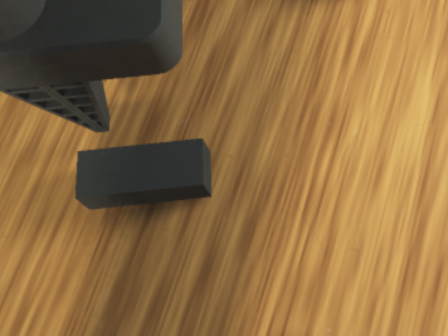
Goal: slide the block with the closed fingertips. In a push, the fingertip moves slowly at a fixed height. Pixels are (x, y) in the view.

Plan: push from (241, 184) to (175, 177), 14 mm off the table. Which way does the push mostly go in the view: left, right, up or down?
left

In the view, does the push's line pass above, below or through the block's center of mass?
Through it

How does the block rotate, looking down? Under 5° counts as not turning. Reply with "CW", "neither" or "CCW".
neither
